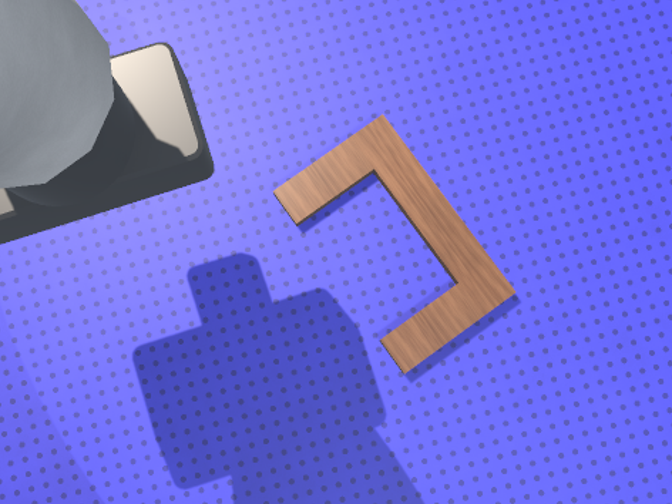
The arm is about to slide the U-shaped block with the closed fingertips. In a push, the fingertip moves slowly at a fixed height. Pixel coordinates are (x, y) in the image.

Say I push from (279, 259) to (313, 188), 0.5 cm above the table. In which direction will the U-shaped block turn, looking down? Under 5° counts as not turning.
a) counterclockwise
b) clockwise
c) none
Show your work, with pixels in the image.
In the image, it goes mostly up.
The center of mass is at (406, 233).
The push's line passes left of the center of mass.
Pushing up, left of the center of mass, turns it clockwise.
Answer: b
